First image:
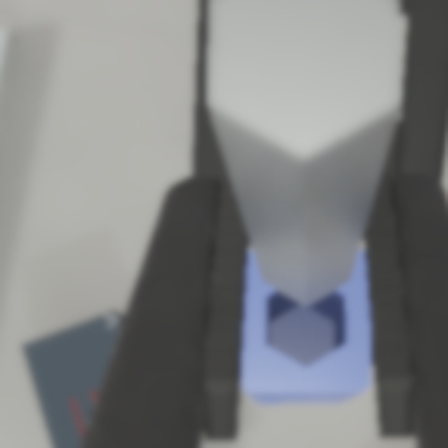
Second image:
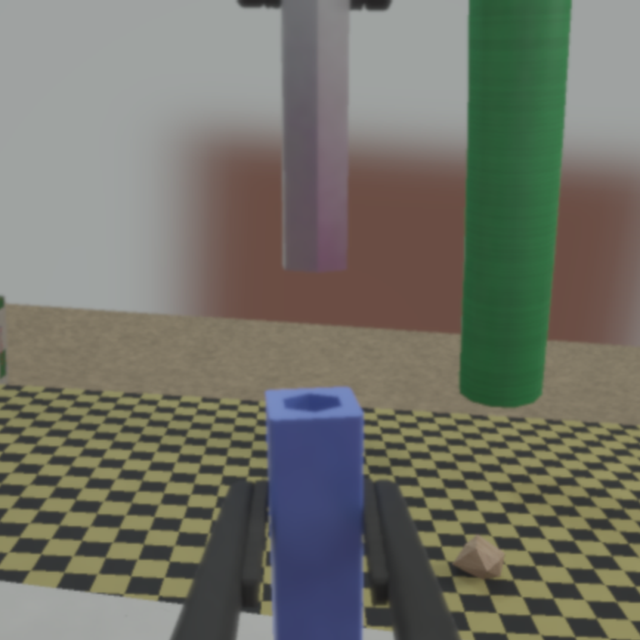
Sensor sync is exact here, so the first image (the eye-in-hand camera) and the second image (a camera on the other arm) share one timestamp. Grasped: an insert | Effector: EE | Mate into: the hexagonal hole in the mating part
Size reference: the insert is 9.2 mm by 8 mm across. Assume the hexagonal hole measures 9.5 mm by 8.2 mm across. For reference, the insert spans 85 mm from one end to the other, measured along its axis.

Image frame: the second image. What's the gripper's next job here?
Shift the insert 1 mm left and 5 mm farther from the camera. Then guide it straight in.
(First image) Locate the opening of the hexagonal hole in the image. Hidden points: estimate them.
(305, 320)
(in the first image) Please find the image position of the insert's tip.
(306, 255)
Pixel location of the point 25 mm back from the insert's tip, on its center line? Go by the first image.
(306, 222)
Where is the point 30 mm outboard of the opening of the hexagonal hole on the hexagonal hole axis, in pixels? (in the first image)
(310, 297)
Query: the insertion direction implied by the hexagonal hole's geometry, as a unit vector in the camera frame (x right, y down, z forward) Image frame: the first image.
[-0.02, 0.29, 0.96]
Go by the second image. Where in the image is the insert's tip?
(314, 267)
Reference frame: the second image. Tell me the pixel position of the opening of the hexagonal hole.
(312, 402)
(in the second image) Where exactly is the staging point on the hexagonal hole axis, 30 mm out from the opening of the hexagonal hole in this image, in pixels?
(309, 188)
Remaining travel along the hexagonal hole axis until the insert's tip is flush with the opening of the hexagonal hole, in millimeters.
20 mm
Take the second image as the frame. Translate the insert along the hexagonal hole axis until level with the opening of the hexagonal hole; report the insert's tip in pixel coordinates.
(316, 412)
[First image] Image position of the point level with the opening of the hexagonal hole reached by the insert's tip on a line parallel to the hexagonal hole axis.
(304, 275)
